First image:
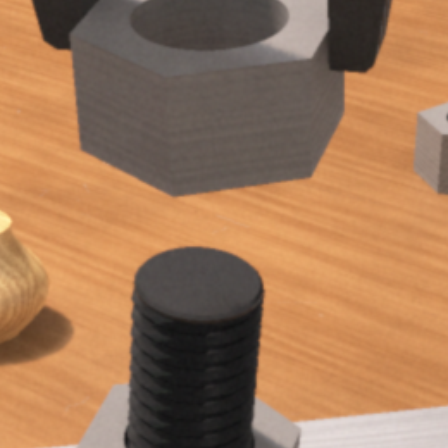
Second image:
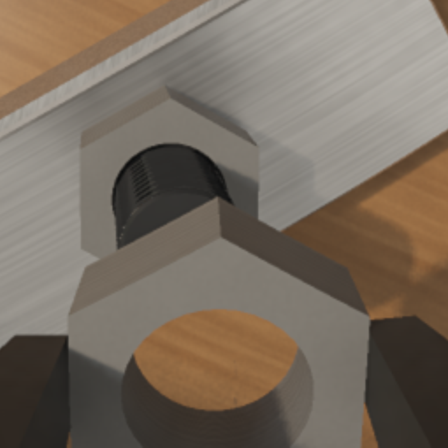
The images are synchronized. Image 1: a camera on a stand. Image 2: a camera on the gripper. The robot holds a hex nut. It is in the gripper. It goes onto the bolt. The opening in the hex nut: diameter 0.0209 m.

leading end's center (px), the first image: (214, 133)
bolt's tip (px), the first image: (199, 279)
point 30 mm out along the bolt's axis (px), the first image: (210, 97)
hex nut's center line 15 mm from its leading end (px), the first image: (210, 31)
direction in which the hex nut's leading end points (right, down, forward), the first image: [0.02, 0.81, 0.59]
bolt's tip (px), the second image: (184, 251)
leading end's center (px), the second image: (215, 337)
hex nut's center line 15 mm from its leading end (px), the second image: (217, 388)
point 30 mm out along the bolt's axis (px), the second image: (204, 326)
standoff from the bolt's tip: 26.4 mm
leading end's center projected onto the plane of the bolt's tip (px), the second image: (195, 270)
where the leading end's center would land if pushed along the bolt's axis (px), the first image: (204, 293)
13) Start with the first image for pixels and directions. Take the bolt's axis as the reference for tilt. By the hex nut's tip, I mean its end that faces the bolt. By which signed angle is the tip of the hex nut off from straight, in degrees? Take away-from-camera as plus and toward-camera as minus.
-2°
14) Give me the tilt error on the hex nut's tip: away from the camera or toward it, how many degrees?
Toward the camera, 2°
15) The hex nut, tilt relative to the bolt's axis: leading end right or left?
right
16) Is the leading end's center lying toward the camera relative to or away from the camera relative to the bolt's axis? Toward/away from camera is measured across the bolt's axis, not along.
toward
